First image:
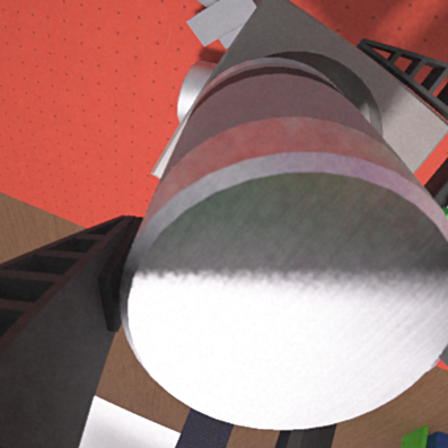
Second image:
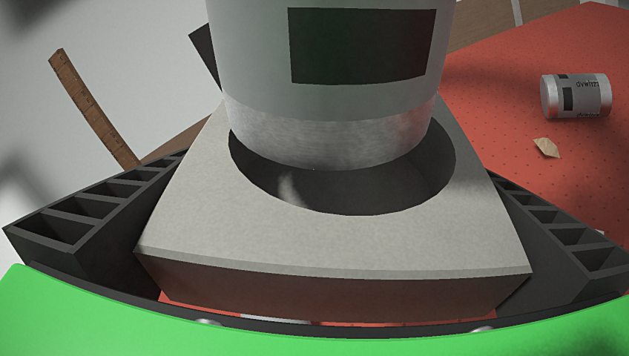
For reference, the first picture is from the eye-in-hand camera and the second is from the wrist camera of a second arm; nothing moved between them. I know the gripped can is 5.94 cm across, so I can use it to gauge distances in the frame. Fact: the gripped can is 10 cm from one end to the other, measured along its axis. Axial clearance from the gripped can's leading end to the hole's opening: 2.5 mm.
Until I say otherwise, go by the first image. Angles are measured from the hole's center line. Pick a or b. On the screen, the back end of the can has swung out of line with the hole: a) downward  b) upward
a

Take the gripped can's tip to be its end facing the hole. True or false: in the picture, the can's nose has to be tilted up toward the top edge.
False

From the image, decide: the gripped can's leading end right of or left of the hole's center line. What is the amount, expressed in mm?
left, 9.3 mm

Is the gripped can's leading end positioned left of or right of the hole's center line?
left

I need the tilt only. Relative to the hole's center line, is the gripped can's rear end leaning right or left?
right

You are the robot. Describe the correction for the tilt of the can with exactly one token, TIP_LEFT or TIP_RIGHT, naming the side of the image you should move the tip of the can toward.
TIP_RIGHT
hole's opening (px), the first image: (296, 138)
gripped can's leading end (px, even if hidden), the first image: (271, 138)
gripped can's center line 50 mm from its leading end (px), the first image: (280, 197)
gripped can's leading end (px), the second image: (329, 106)
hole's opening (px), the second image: (344, 128)
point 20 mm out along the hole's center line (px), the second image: (351, 60)
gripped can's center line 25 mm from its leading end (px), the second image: (330, 25)
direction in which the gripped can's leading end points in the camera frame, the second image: [0.01, 0.70, 0.72]
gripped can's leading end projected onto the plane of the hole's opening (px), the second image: (328, 113)
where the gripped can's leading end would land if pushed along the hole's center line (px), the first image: (270, 136)

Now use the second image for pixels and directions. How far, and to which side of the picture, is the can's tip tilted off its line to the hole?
2° to the right

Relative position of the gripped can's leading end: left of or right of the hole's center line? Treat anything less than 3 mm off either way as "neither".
left

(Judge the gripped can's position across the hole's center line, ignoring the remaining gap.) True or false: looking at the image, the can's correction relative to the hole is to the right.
True

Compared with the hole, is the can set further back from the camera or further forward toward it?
Further back

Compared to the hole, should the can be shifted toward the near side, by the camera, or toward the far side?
Toward the near side, 7.9 mm.

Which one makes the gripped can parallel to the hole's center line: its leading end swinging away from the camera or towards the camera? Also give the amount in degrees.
towards, 4°

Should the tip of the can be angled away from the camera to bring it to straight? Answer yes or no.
no
